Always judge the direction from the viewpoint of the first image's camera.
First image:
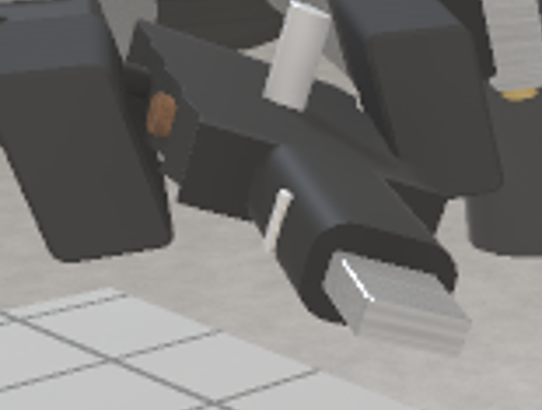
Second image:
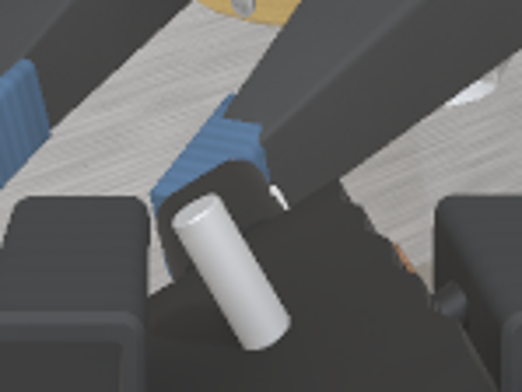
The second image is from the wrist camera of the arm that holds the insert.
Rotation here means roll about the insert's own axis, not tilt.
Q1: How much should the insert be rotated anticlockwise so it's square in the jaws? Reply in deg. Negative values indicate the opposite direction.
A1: 30
